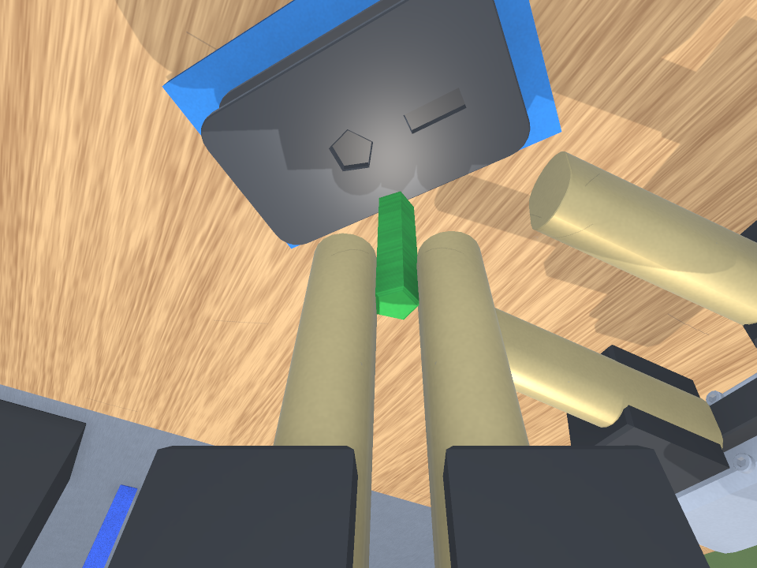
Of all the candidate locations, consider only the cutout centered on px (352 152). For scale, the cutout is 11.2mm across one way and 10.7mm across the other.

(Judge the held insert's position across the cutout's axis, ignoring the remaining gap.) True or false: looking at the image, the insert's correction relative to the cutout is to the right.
False
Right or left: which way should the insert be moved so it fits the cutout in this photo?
left
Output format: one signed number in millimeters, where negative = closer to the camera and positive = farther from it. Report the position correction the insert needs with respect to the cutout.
-9.1
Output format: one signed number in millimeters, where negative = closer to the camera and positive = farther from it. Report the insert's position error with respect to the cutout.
9.1
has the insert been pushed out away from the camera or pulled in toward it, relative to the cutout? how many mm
pushed out away from the camera, 9.1 mm
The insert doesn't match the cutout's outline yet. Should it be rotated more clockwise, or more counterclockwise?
It should be rotated more counterclockwise.
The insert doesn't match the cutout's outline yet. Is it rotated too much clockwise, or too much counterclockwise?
It's rotated too much clockwise.
